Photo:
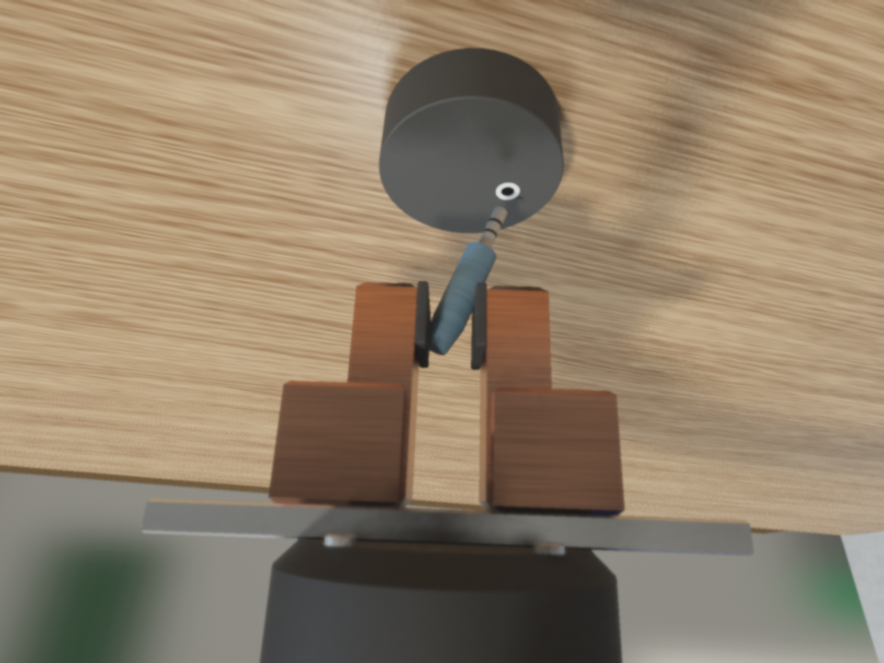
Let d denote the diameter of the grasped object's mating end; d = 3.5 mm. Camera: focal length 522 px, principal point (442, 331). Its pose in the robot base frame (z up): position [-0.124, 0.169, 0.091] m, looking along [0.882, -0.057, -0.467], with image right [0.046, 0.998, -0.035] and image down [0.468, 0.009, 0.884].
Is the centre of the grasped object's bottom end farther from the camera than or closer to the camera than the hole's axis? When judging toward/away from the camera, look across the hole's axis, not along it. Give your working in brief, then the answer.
Tip at (501, 210), hole at (507, 191)
Gap along the axis ≈ 11.4 mm
Pushed straight in, it lands at (500, 176)
Its miss has a component of 15.2 px closer to the camera
Scale that way ≈ 2.66 px/mm
Offset = 15.2 / 2.66 = 5.7 mm
So: Closer

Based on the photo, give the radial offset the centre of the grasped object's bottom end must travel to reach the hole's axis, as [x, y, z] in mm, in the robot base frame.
[5.6, 2.2, 0.0]

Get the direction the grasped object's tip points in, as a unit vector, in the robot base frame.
[-0.02, 0.36, -0.93]

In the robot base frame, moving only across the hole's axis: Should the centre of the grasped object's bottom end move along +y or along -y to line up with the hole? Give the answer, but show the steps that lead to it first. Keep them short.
Move right ≈ 1.8 mm, along [-0.08, 1.00, 0.00]
Move farther from the camera ≈ 5.7 mm, along [1.00, 0.08, 0.00]
y: 1.8 × 1.0 + 5.7 × 0.08 = 2.3 mm
So: +y

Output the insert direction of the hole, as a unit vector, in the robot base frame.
[0.00, 0.00, -1.00]

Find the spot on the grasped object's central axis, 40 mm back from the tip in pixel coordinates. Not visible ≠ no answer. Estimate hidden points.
(439, 342)

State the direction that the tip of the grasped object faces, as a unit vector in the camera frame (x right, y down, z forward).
[0.39, -0.83, 0.39]

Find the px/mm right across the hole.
3.7

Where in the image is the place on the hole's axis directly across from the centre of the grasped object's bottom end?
(508, 224)
